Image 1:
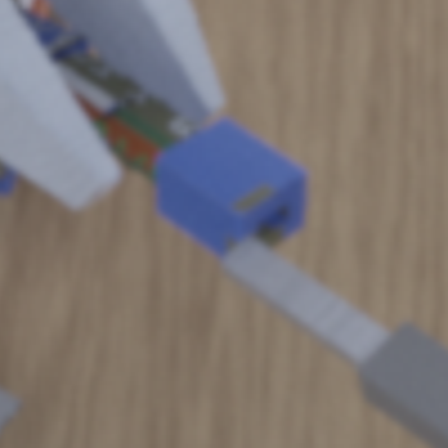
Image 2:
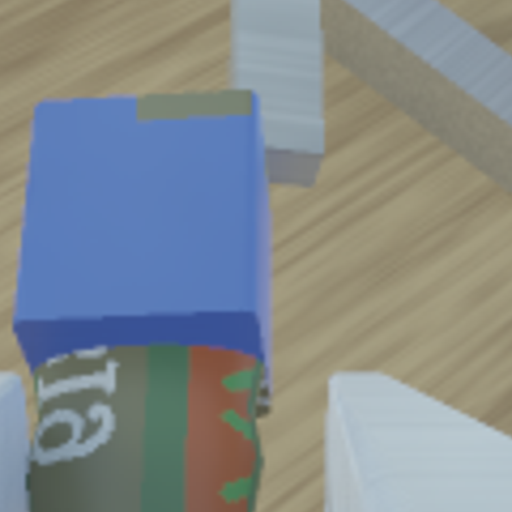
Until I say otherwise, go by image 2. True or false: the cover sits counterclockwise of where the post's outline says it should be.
True.
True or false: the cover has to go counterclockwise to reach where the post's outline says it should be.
False.
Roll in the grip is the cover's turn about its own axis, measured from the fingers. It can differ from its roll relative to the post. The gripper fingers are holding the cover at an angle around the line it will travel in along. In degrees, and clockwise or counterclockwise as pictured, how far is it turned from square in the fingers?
5 degrees, counterclockwise
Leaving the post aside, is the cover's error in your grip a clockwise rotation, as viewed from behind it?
No
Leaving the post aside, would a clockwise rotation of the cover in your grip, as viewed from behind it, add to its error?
No
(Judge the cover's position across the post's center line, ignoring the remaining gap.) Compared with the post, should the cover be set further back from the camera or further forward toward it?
Further back
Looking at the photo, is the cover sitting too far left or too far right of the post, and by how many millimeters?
Too far left, 9.4 mm
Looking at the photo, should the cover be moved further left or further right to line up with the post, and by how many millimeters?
Further right, 9.4 mm
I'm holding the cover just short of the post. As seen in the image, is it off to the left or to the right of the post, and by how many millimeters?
To the left, 9.4 mm
